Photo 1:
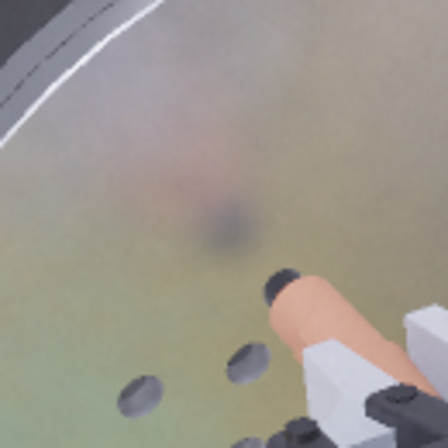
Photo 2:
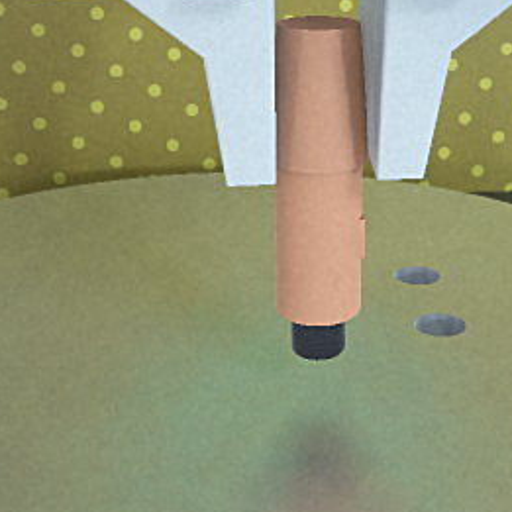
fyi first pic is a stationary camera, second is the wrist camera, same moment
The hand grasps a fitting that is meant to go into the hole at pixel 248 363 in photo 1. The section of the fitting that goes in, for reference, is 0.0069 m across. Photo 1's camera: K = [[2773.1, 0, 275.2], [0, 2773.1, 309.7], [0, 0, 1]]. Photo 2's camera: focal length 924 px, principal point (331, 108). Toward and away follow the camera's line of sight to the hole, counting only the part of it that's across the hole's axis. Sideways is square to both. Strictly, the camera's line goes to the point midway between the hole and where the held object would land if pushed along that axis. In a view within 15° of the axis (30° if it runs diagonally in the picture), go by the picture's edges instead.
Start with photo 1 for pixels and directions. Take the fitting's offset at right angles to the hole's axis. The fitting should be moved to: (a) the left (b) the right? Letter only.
a
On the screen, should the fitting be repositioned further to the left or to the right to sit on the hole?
It should be repositioned further to the left.
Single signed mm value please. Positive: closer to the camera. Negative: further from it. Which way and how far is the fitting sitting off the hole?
15
